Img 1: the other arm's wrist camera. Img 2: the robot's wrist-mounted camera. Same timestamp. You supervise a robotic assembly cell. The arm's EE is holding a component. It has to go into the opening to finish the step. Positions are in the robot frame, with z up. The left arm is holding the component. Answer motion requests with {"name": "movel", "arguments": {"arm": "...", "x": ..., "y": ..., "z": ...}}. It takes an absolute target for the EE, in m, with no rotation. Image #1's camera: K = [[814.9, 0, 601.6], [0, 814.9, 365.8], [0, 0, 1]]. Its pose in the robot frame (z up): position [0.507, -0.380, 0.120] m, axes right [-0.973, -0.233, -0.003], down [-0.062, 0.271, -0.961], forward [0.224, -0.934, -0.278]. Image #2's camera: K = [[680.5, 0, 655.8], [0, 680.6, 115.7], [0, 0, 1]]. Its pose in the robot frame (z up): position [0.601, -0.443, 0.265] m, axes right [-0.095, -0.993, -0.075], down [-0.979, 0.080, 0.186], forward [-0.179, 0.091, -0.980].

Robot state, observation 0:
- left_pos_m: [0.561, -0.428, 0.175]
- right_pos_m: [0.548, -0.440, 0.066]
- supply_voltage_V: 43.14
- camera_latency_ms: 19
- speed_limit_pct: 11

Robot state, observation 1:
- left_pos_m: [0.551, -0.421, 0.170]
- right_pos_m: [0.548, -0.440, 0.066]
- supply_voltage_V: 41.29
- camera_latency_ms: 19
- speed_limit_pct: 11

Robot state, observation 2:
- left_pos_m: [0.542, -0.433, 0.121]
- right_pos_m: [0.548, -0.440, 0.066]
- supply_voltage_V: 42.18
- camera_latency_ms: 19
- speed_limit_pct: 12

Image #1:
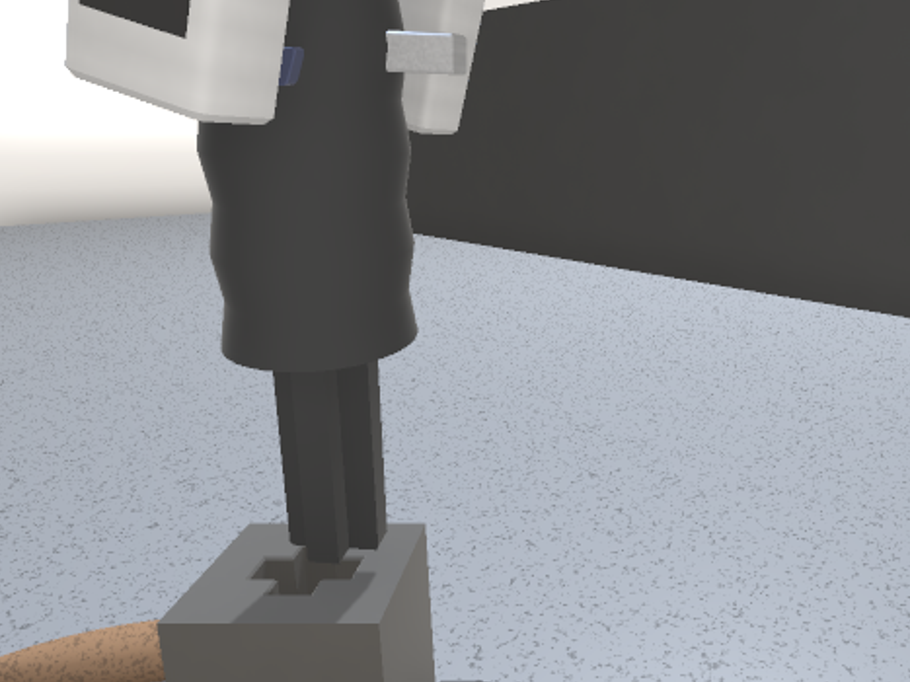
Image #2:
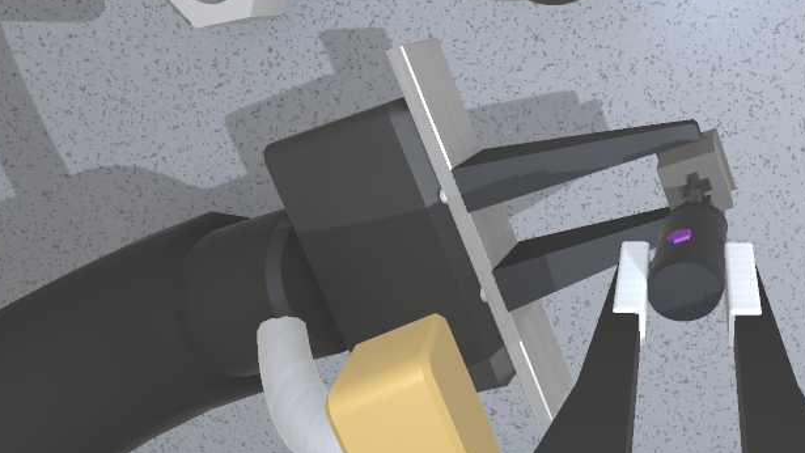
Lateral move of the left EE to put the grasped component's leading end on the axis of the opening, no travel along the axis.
{"name": "movel", "arguments": {"arm": "left", "x": 0.545, "y": -0.432, "z": 0.121}}
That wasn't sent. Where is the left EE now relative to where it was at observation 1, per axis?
[-0.009, -0.012, -0.049]
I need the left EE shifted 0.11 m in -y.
{"name": "movel", "arguments": {"arm": "left", "x": 0.542, "y": -0.543, "z": 0.121}}
